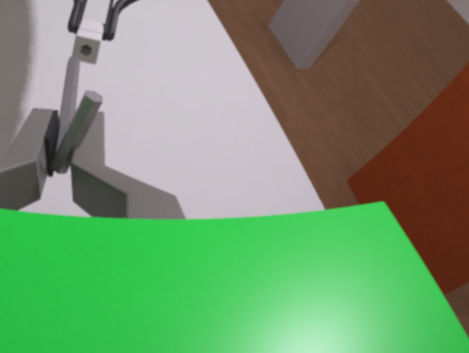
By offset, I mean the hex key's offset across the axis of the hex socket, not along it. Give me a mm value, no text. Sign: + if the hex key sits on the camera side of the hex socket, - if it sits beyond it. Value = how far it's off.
-3.0
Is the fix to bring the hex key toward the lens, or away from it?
Toward the lens, 3.0 mm.
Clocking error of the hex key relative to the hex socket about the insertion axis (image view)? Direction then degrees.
CW 12 deg
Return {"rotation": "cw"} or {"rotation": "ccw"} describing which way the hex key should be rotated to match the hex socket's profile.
{"rotation": "ccw"}
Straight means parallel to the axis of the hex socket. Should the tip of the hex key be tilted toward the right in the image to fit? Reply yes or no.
yes
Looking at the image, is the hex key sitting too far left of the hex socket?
Yes
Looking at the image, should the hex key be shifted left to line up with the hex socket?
No
